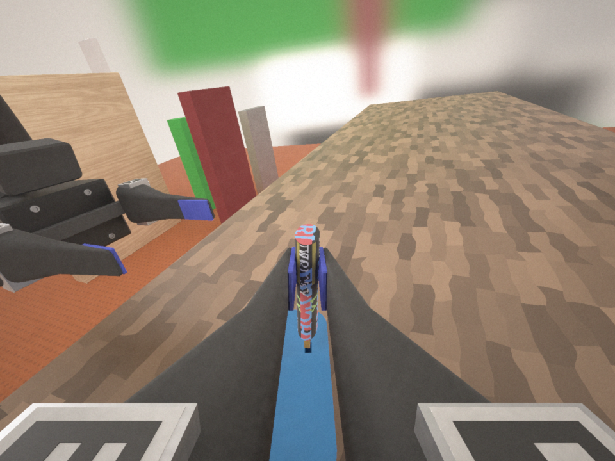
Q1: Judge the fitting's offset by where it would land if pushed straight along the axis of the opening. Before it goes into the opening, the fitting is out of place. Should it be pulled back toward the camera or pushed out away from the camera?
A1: Pushed out

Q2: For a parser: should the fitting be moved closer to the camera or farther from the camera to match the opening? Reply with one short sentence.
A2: It should be moved farther from the camera.

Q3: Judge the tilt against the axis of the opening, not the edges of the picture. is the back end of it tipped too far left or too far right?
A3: right

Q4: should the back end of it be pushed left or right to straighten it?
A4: left

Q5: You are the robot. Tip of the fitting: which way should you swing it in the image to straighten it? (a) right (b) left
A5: a
